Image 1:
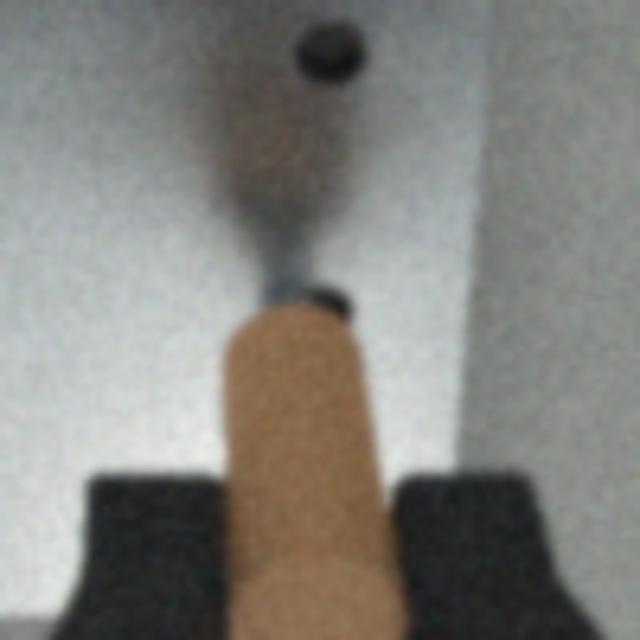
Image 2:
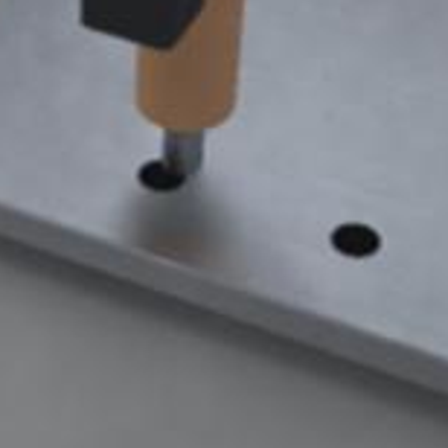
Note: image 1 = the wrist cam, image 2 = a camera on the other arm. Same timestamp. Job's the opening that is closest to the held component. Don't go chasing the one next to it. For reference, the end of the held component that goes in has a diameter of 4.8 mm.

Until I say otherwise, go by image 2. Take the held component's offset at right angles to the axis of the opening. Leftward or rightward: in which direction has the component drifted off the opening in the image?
Rightward
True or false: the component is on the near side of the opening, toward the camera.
False
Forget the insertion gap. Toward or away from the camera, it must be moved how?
Toward the camera
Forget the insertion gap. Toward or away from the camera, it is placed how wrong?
Too far away from the camera
